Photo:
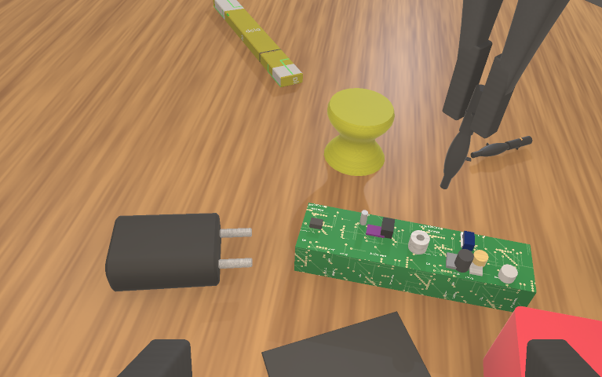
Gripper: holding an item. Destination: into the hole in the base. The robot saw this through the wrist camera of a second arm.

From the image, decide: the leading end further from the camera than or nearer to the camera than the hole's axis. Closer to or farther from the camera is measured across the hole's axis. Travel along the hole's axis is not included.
further
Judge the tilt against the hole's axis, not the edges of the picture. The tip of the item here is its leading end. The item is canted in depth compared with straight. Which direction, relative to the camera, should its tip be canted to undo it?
Away from the camera
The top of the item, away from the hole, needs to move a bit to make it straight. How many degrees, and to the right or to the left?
3° to the left
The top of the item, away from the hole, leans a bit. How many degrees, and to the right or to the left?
3° to the right
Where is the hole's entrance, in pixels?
[420, 237]
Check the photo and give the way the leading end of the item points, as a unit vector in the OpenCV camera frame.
[-0.19, 0.72, 0.67]
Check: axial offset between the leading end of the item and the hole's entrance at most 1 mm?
no
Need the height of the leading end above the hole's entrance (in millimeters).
29.0
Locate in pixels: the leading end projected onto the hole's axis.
[434, 194]
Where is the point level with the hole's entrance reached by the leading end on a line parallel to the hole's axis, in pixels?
[429, 229]
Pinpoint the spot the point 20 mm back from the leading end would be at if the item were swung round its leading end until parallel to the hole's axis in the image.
[455, 152]
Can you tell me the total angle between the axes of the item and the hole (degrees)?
5
